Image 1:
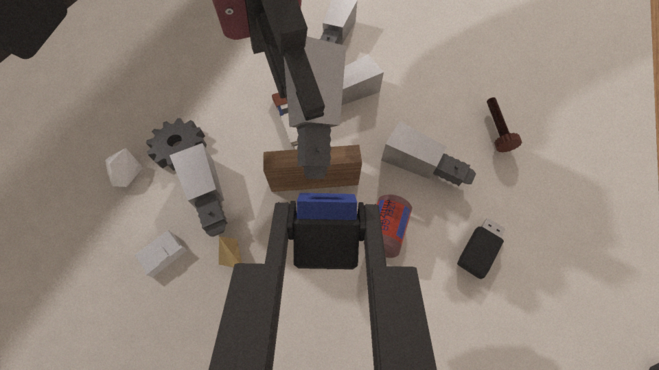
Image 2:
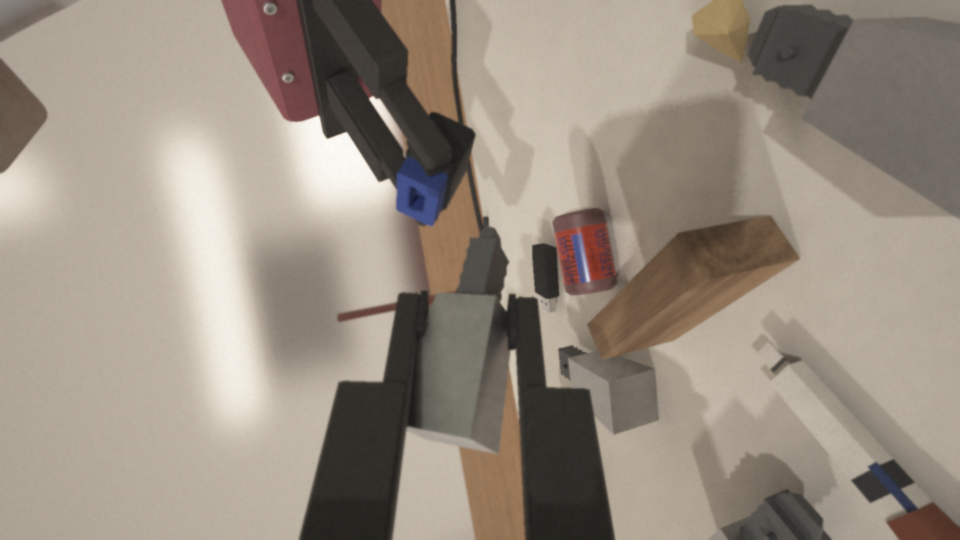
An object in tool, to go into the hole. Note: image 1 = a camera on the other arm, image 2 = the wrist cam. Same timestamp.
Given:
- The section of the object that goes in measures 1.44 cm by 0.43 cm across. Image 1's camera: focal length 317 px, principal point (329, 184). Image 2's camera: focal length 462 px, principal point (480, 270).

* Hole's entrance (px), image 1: (327, 197)
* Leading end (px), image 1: (314, 178)
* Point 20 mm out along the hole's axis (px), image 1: (328, 153)
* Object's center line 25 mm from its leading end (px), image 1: (314, 133)
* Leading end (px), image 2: (494, 233)
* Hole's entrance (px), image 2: (416, 201)
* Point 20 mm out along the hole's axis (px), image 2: (391, 244)
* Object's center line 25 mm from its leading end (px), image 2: (479, 297)
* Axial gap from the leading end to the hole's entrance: 2.6 mm
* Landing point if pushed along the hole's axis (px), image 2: (496, 227)
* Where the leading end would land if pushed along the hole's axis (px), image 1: (314, 183)
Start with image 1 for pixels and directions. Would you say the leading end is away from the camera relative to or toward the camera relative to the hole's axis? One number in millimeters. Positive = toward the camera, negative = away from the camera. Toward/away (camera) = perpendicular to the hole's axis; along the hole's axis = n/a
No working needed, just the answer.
-31.5
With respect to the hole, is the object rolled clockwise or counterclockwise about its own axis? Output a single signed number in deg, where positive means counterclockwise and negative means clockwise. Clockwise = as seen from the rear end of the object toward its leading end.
30
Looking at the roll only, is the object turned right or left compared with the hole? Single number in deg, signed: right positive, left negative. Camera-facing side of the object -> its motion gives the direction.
30
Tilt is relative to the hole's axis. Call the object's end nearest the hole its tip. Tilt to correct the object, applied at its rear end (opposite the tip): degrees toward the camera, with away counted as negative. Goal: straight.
10°
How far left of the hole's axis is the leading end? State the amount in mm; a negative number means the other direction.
6.7
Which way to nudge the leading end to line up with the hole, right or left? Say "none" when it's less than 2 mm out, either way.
Right
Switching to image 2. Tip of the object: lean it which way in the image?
Right
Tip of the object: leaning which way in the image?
Left
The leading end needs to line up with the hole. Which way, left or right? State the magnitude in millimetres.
30.3 mm left
